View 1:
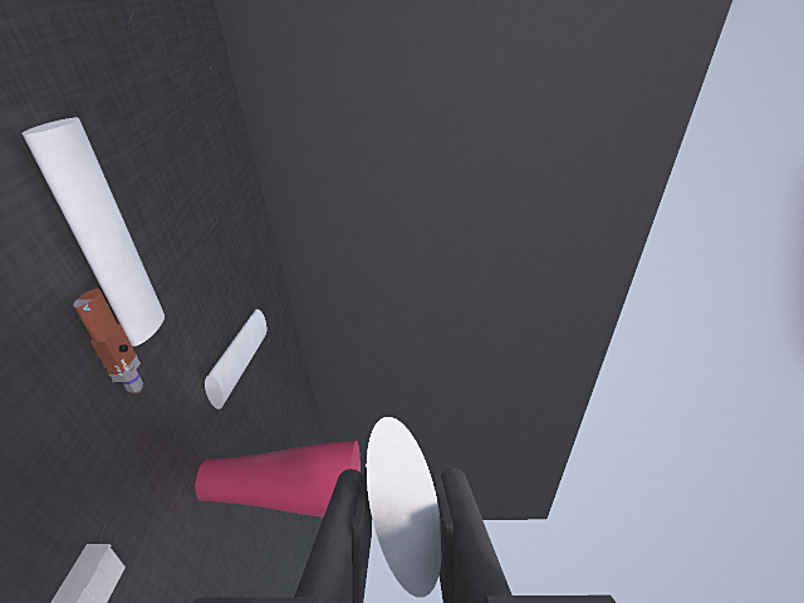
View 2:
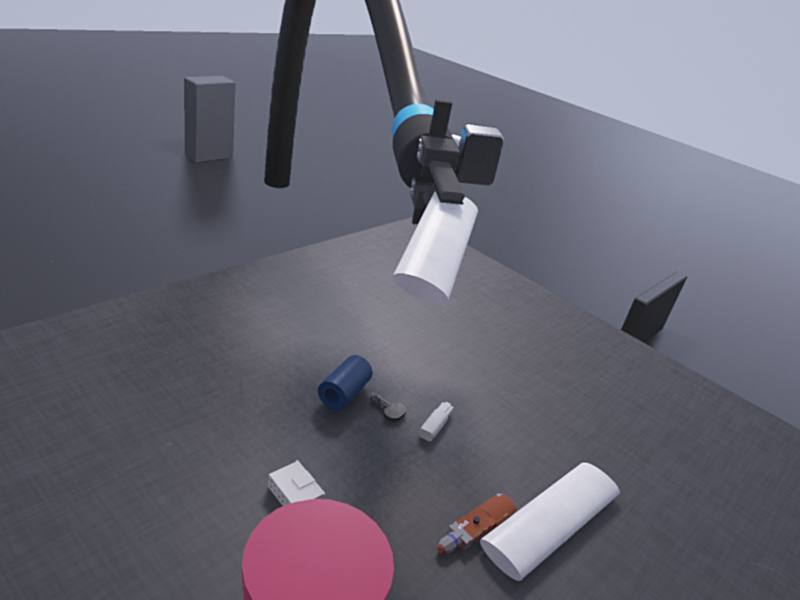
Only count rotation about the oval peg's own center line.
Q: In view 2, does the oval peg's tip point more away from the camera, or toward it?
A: Toward
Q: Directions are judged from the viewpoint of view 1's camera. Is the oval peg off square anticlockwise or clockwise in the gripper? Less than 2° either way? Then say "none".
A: Anticlockwise
